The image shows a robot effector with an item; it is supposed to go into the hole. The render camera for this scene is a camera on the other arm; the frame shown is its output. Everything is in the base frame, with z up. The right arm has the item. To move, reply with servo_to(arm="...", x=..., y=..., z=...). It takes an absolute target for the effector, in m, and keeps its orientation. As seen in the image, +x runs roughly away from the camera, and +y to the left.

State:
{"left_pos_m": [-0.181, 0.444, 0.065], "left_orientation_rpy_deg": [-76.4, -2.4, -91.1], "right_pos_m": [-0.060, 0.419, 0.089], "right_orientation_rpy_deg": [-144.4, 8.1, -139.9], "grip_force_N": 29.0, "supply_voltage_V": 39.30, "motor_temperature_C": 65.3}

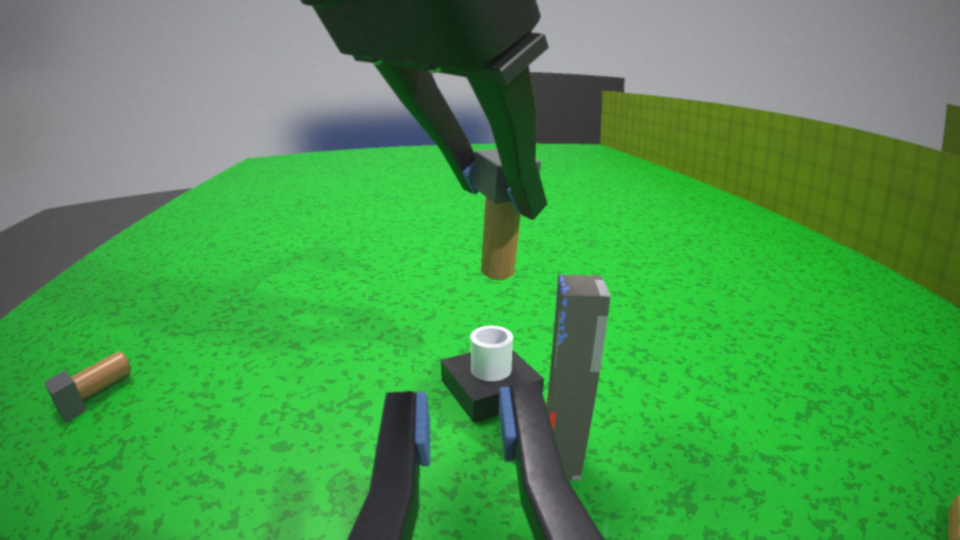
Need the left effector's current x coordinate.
-0.181 m
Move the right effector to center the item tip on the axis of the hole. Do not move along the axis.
servo_to(arm="right", x=-0.057, y=0.421, z=0.089)
